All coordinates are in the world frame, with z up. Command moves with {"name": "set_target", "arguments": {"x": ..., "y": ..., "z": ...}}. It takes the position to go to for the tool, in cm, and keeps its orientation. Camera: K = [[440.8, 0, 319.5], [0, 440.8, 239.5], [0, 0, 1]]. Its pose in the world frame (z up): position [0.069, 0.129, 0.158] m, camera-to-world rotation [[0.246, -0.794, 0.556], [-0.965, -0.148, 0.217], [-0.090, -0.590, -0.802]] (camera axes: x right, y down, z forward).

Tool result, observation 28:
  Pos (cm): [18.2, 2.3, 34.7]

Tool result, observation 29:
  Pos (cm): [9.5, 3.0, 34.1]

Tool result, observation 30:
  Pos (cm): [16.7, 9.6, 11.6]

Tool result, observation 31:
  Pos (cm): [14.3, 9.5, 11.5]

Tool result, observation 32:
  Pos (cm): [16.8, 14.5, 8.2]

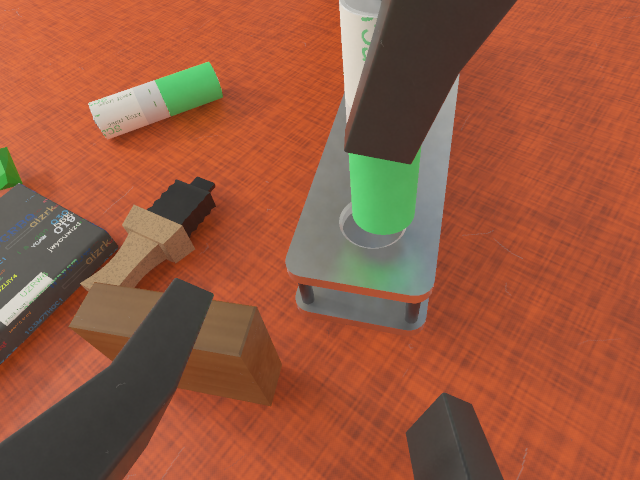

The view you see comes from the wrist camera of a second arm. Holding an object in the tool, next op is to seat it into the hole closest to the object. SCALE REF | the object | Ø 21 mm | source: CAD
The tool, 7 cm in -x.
{"name": "set_target", "arguments": {"x": 9.8, "y": 14.5, "z": 8.2}}

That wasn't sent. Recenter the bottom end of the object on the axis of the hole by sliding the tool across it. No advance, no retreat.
{"name": "set_target", "arguments": {"x": 17.1, "y": 14.9, "z": 8.2}}
